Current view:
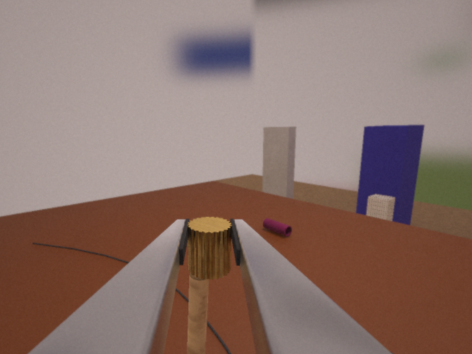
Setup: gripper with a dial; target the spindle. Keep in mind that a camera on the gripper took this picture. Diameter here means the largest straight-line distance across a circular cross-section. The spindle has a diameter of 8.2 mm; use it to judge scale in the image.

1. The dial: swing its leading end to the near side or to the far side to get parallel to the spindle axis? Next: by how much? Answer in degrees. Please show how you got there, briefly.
Leading end at (209, 268)
10 mm back along its center line: (209, 246)
If it were straight, that would be at (210, 247)
The difference has a component of 0.4 px to the far side
At about 1.12 px/mm, that's 0.4 / 1.12 = 0.4 mm
Its rear end leans asin(0.4 / 10) = 2° that way, so its leading end points to the near side
Answer: 2° to the far side
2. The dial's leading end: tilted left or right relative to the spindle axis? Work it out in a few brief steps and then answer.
Leading end at (209, 268)
10 mm back along its center line: (209, 246)
If it were straight, that would be at (210, 247)
The difference has a component of 1.2 px left
At about 2.41 px/mm, that's 1.2 / 2.41 = 0.5 mm
Its rear end leans asin(0.5 / 10) = 3° that way, so its leading end points right
Answer: Right
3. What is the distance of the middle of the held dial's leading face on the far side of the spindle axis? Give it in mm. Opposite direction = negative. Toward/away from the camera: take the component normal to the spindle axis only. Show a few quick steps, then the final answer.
Leading end at (209, 268), spindle at (199, 274)
Gap along the axis ≈ 0.9 mm
Pushed straight on, it lands at (209, 270)
Its miss has a component of 5.1 px to the far side
Scale that way ≈ 1.32 px/mm
Offset = 5.1 / 1.32 = 3.9 mm
Answer: 3.9
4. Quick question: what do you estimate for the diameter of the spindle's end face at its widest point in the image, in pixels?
20
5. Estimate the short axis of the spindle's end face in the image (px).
11
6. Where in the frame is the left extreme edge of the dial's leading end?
(189, 268)
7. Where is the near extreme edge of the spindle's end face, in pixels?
(199, 280)
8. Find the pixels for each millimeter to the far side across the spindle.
1.4
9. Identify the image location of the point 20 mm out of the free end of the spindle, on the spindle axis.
(201, 230)
